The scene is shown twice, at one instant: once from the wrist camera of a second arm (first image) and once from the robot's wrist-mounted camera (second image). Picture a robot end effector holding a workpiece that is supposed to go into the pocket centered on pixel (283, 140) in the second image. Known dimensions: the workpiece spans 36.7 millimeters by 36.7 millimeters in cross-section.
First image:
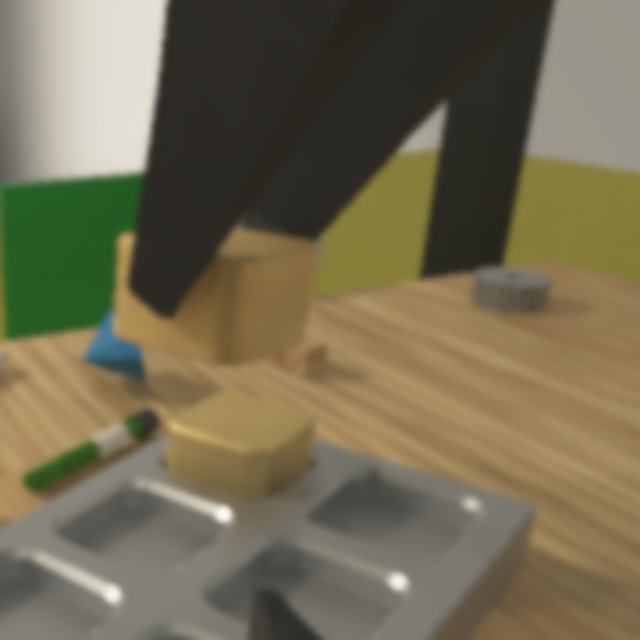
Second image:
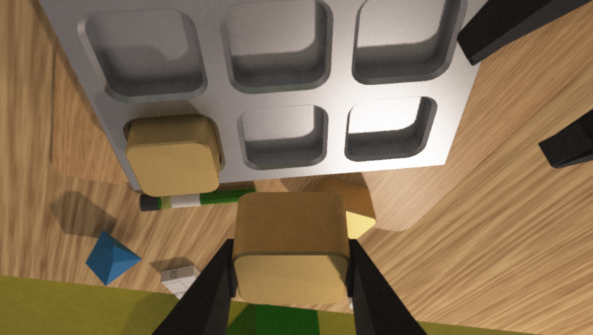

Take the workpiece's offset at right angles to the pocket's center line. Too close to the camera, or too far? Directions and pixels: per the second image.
Too close.
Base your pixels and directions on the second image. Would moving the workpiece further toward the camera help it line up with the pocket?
No
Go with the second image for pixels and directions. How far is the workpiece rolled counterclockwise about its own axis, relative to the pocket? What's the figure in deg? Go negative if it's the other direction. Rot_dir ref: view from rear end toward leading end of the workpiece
-1.2
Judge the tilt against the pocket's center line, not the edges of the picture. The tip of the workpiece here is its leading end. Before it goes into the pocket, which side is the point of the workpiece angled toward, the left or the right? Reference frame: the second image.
It's angled toward the right.
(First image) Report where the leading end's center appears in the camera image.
(208, 338)
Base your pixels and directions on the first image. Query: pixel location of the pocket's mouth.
(142, 522)
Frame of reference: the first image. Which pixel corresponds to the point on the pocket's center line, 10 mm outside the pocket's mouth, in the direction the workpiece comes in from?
(143, 491)
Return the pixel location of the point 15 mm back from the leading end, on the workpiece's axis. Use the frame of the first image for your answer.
(215, 277)
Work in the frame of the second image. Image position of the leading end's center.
(291, 221)
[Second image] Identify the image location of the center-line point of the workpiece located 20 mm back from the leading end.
(291, 271)
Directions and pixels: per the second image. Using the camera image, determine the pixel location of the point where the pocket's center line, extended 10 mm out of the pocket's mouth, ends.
(285, 155)
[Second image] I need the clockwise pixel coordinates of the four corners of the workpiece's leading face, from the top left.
(238, 191), (343, 191), (336, 245), (247, 245)
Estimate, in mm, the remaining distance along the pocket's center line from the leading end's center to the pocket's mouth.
59 mm
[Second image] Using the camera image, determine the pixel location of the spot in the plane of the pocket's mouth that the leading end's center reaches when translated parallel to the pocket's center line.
(280, 111)
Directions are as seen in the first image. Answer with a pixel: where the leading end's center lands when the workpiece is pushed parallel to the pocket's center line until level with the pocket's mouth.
(198, 544)
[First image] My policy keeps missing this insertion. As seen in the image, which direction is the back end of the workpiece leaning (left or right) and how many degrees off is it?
Right, 3.4 degrees
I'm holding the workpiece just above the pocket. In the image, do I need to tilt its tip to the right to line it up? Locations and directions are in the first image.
Yes
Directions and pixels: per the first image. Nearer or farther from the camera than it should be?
nearer
